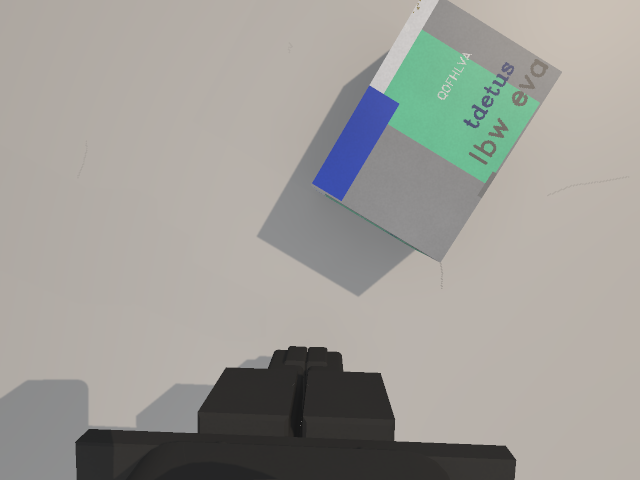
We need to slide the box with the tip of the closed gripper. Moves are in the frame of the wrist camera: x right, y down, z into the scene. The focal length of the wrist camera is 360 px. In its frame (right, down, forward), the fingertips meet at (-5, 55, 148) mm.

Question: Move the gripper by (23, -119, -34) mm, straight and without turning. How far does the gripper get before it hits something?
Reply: About 57 mm

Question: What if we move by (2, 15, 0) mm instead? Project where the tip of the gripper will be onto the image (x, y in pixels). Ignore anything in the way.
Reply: (312, 408)

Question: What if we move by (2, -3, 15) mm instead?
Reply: (311, 354)
